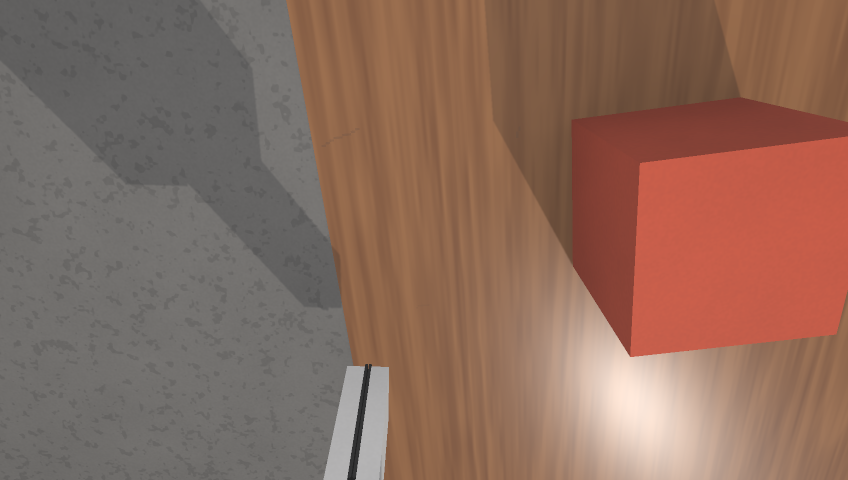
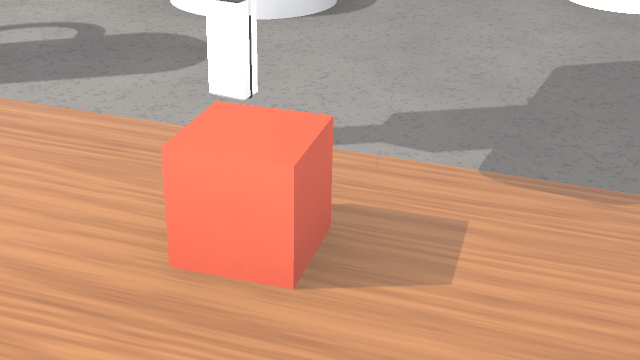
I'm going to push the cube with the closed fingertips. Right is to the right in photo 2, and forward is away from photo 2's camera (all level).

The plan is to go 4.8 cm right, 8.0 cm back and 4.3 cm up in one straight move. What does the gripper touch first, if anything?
Nothing
